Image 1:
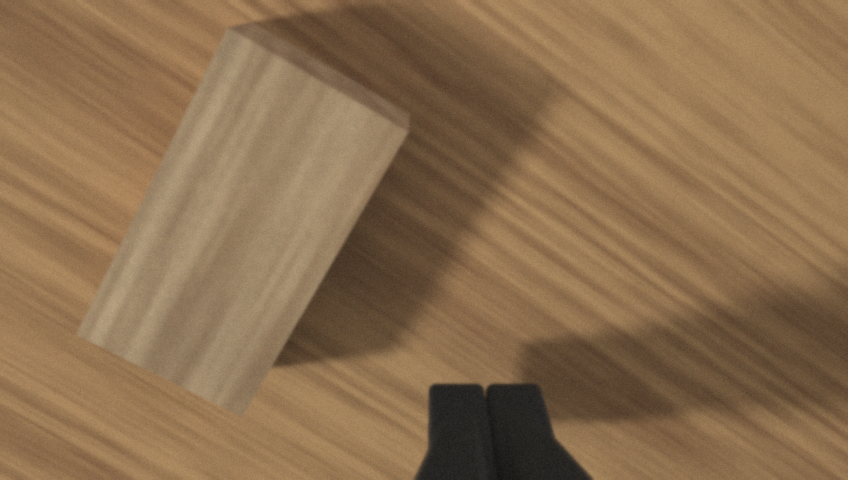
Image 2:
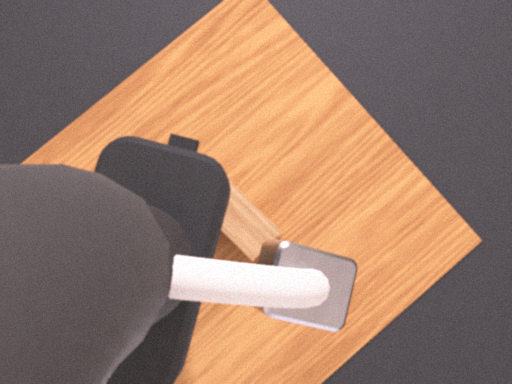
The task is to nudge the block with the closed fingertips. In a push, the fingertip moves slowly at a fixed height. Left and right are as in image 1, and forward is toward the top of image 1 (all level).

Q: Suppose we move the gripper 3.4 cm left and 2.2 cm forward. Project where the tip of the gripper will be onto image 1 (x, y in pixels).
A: (258, 292)

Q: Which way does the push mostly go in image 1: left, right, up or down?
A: left

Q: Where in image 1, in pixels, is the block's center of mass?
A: (247, 221)

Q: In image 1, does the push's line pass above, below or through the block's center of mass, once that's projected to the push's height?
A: Below it

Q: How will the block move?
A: It slides, and turns clockwise by about 30° (seen from above).
